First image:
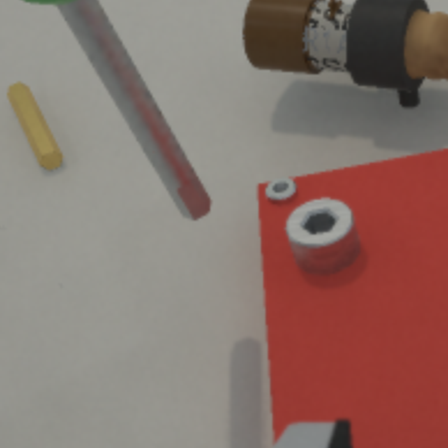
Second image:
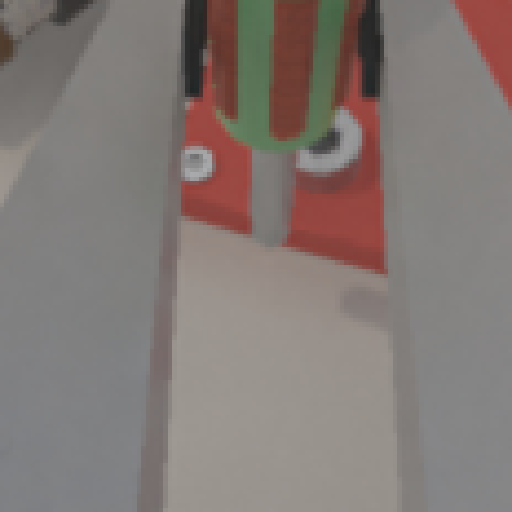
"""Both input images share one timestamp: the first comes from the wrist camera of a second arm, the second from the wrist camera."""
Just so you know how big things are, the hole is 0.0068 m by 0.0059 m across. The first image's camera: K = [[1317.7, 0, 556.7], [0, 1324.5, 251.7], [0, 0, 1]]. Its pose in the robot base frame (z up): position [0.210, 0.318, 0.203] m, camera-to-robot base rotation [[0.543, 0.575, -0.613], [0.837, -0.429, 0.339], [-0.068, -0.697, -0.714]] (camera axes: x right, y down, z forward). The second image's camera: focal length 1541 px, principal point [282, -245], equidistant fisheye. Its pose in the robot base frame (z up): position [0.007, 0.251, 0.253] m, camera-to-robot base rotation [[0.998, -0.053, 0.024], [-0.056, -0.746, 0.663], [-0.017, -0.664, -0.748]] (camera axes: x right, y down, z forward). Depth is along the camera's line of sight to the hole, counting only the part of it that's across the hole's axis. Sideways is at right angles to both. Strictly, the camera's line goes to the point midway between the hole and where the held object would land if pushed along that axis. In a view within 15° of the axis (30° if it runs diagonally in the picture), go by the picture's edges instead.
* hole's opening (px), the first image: [319, 221]
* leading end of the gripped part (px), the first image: [197, 209]
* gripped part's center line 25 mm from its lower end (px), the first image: [147, 122]
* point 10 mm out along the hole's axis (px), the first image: [309, 184]
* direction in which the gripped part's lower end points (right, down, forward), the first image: [0.16, 0.61, 0.77]
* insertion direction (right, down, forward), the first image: [0.07, 0.70, 0.71]
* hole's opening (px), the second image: [321, 136]
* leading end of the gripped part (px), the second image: [270, 231]
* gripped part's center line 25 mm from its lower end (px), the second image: [272, 182]
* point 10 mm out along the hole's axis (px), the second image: [321, 108]
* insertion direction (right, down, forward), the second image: [0.02, 0.66, 0.75]
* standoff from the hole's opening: 0.77 cm
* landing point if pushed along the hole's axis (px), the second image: [271, 250]
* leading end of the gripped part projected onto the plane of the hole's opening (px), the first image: [207, 237]
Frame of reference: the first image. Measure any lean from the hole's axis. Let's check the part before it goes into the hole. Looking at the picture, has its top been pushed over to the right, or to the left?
Left
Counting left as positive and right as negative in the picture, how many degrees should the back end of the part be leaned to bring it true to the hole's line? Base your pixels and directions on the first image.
-7°
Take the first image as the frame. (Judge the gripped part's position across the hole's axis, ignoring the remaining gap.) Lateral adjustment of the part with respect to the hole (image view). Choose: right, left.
Right
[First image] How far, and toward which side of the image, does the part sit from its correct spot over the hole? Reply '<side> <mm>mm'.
left 22.1mm
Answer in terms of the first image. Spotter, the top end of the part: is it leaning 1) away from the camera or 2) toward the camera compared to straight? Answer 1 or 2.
2
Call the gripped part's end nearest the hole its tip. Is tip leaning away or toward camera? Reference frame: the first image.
away
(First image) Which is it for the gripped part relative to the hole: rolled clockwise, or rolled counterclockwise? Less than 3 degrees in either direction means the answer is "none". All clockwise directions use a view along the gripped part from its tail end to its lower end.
counterclockwise
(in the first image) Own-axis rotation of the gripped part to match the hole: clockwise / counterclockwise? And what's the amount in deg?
18 degrees clockwise
